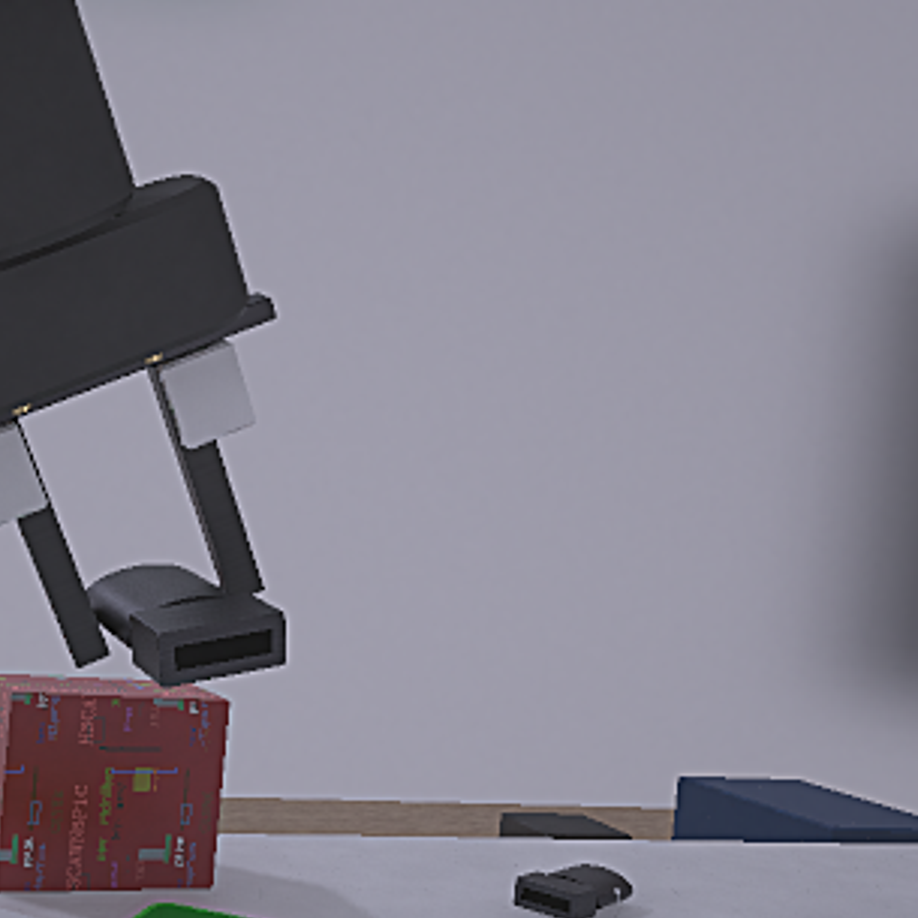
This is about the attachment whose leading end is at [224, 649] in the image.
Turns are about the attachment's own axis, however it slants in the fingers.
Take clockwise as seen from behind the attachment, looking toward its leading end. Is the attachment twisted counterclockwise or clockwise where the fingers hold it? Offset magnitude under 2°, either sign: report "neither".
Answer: counterclockwise

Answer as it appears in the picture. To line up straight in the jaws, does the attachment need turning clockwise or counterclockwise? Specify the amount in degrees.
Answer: counterclockwise, 17°

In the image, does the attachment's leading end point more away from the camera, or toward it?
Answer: toward

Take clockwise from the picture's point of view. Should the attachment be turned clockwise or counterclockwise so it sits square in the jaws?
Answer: counterclockwise
